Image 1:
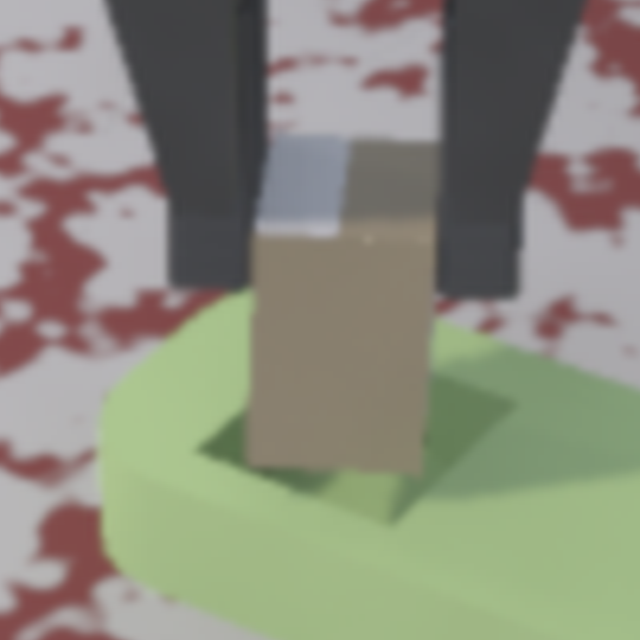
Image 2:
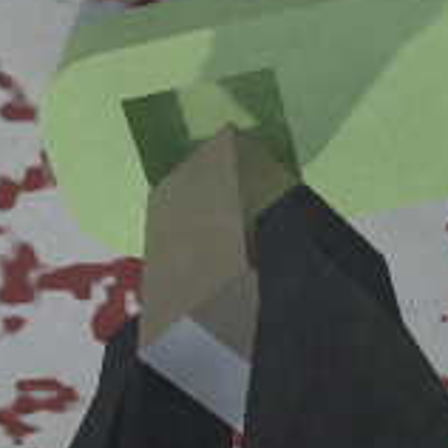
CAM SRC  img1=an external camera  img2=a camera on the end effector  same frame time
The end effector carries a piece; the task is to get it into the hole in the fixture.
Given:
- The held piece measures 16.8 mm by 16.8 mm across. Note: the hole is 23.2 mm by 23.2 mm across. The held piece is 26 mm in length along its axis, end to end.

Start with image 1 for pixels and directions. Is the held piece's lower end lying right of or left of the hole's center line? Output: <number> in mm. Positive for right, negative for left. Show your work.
Tip at (340, 415), hole at (358, 426)
Gap along the axis ≈ 4.2 mm
Pushed straight in, it lands at (341, 452)
Its miss has a component of 17.3 px left
Scale that way ≈ 10.18 px/mm
Offset = 17.3 / 10.18 = 1.7 mm
Final answer: -1.7
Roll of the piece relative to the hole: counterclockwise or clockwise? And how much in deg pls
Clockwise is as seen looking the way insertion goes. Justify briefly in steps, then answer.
Across its tip, its midline runs from (254, 410) to (426, 420)
Matched to the hole, that would run from (270, 384) to (412, 446)
So it's rolled about 30° counterclockwise
Final answer: counterclockwise, 30 deg
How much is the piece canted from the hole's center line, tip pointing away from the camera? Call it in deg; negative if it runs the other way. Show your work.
If it were straight, the piece would be seen about 55° from end-on
It's seen about 53° from end-on
Its tail end leans 55 - 53 = 2° towards the camera, so its tip points away from the camera
Final answer: 2
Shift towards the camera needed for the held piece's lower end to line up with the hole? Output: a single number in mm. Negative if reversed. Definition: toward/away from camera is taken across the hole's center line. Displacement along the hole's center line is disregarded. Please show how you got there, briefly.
Image 1: tip at (340, 415), hole at (358, 426)
Image 2: tip at (228, 191), hole at (215, 149)
Let g be the gap along the axis, d the offset away from image 1's camera, and s the offset to the right in image 1
s ≈ -1.7 mm
In image 1 it looks 1.1 mm out along the axis: 0.82 g + 0.57 d = 1.1
In image 2 it looks 5.6 mm out along the axis: 0.6 g - 0.51 d - 0.61 s = 5.6
Solving: g = 4.2 mm, d = -4.1 mm
Final answer: -4.1
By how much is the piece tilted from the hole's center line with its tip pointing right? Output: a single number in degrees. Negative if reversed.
-3
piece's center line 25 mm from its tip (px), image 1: (351, 193)
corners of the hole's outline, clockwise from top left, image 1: (192, 451), (327, 333), (519, 402), (391, 528)
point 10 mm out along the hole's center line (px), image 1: (357, 338)
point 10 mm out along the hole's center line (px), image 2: (215, 196)
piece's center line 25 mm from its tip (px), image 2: (244, 345)
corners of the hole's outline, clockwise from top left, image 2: (120, 100), (273, 66), (308, 196), (163, 226)
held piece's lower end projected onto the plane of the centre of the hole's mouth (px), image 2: (228, 171)
